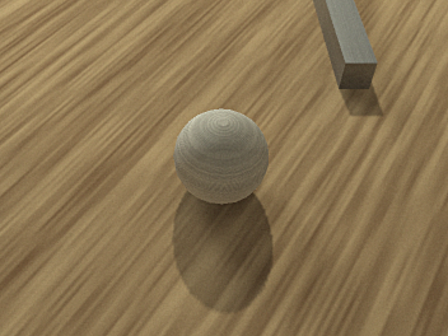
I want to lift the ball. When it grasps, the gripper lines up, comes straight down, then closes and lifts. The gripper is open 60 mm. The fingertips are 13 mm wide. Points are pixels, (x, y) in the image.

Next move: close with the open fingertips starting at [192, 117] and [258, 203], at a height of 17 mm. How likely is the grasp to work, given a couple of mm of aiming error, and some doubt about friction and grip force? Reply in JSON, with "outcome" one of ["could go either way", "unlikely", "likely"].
{"outcome": "likely"}
